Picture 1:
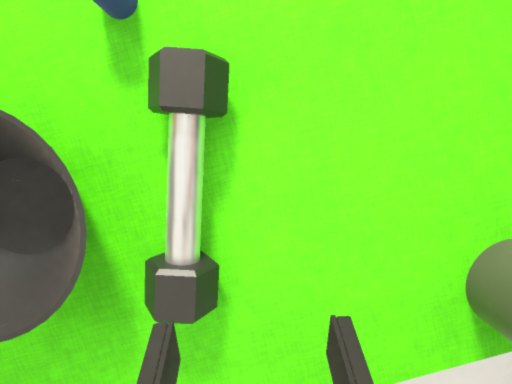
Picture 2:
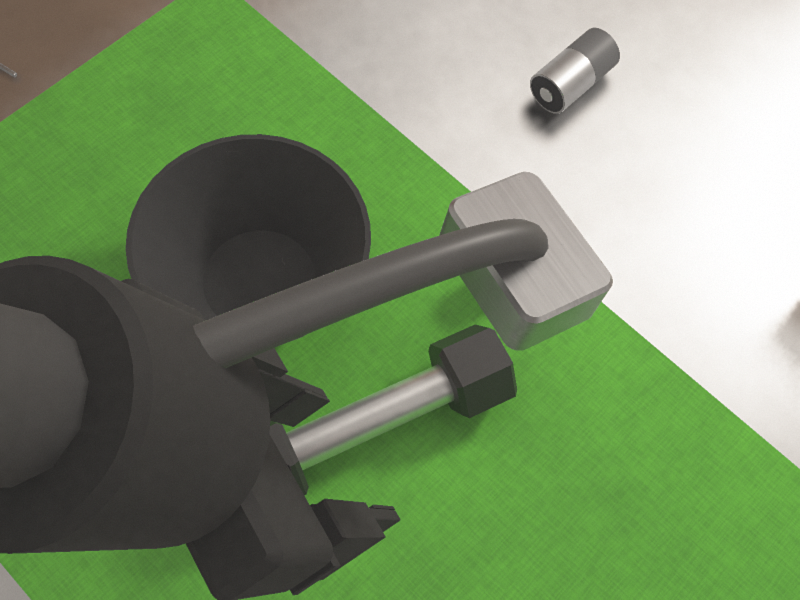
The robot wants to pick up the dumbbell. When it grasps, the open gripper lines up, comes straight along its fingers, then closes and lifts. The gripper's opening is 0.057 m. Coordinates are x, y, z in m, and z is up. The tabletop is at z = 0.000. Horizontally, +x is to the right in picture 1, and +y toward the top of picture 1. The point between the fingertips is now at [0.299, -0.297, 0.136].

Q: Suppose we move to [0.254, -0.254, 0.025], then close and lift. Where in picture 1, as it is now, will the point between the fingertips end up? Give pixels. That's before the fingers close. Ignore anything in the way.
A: [183, 186]

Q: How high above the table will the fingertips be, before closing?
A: 0.025 m

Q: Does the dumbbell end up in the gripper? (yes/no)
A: yes

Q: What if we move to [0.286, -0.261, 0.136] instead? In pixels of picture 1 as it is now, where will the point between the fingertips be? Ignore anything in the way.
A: [216, 245]
